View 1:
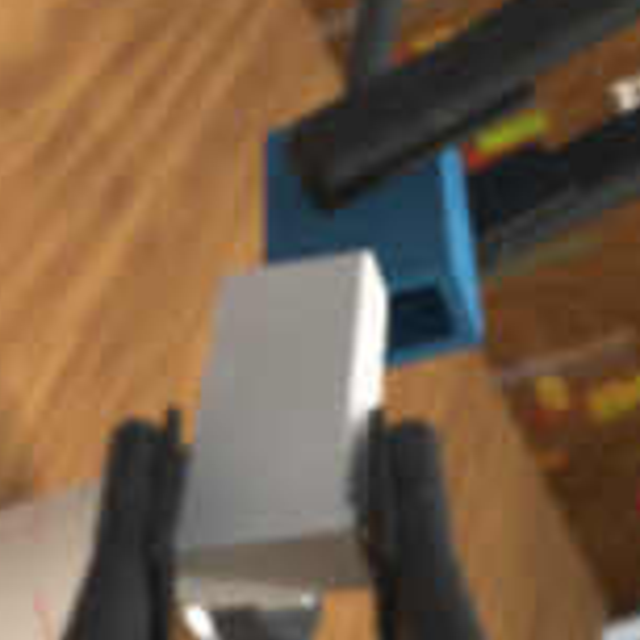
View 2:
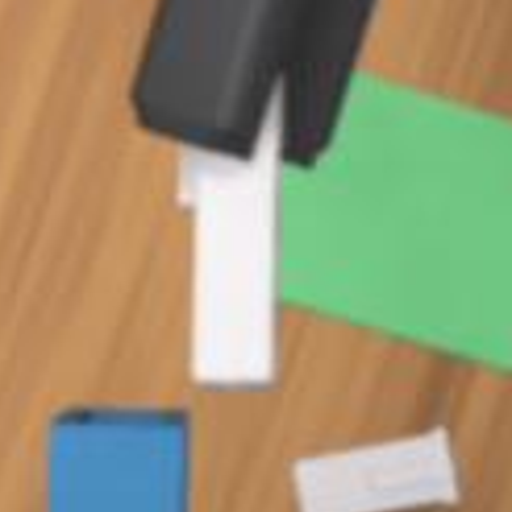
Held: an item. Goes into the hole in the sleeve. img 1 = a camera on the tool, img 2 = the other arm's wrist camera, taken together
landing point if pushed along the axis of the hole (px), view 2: (233, 415)
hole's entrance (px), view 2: (122, 416)
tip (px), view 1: (303, 286)
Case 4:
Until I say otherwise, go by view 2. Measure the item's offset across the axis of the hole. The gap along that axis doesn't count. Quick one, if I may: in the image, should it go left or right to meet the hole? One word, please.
left
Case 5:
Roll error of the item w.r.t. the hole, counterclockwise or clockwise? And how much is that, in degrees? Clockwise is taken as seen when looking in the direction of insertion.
2 deg clockwise
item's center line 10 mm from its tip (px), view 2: (237, 245)
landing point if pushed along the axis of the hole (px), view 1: (302, 267)
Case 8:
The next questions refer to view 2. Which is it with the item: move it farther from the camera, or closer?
Move it closer to the camera, 3 mm.
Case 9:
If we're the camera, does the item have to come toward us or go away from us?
toward us
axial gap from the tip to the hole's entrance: 2 mm
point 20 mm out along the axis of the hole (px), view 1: (383, 513)
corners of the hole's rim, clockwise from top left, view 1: (287, 320), (438, 282), (459, 336), (310, 373)
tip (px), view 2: (234, 384)
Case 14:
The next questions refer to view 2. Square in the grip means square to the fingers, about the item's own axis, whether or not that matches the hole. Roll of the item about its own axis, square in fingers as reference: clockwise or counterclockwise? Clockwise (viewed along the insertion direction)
counterclockwise
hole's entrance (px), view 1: (373, 328)
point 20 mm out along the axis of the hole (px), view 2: (128, 131)
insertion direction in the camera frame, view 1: [-0.01, -0.58, 0.81]
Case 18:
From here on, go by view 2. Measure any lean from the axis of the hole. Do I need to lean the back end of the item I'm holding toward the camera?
Yes.
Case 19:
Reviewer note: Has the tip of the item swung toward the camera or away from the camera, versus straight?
The tip has swung 6° toward the camera.
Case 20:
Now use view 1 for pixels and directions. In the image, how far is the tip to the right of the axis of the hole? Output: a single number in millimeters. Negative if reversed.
-5
